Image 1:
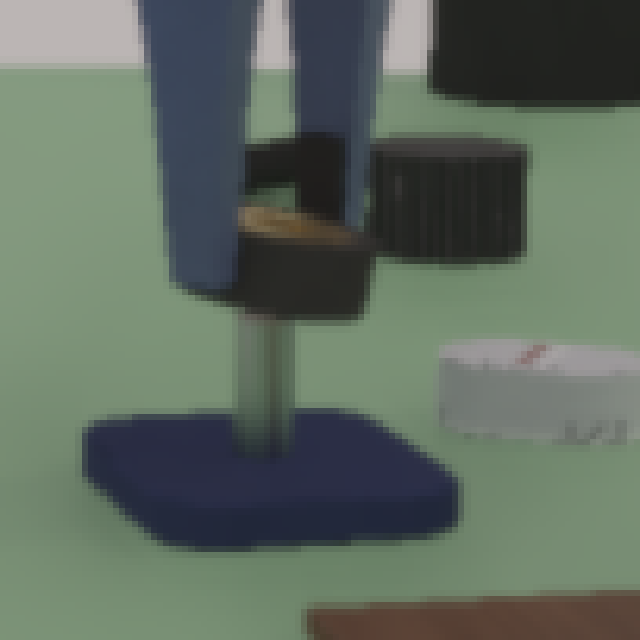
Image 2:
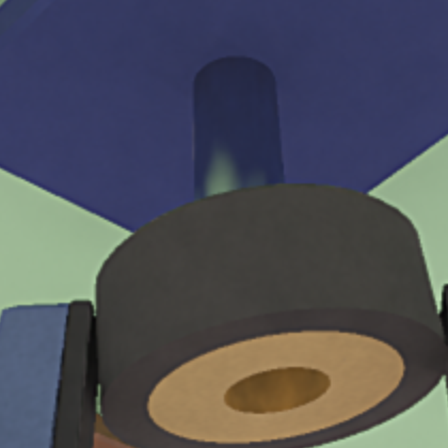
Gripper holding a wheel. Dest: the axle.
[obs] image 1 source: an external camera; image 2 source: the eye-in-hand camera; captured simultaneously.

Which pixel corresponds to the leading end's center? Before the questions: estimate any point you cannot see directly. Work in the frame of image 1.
(267, 298)

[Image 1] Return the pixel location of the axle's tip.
(265, 317)

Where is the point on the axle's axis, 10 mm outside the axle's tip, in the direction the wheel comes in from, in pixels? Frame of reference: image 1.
(267, 255)

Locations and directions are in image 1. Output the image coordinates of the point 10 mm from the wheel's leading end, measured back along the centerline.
(279, 237)

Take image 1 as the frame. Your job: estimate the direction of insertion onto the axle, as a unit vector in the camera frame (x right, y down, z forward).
[-0.03, 0.98, 0.19]

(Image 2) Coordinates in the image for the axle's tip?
(242, 247)

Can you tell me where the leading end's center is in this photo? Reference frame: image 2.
(258, 267)

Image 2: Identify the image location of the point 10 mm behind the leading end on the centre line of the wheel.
(273, 367)

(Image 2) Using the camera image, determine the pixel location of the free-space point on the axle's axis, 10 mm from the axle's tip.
(247, 337)

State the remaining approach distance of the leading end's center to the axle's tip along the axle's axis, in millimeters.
3 mm

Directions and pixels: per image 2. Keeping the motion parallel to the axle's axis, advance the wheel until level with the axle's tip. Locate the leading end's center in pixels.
(257, 243)

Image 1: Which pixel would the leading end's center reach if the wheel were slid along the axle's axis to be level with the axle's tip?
(266, 315)

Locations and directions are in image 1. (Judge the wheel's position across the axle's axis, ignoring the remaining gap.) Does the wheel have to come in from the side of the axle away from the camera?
Yes

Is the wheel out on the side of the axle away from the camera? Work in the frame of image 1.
Yes

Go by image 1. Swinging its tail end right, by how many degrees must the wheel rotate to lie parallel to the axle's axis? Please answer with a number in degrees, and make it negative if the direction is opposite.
-9.7

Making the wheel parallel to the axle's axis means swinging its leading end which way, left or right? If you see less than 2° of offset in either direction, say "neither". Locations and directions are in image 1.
Right
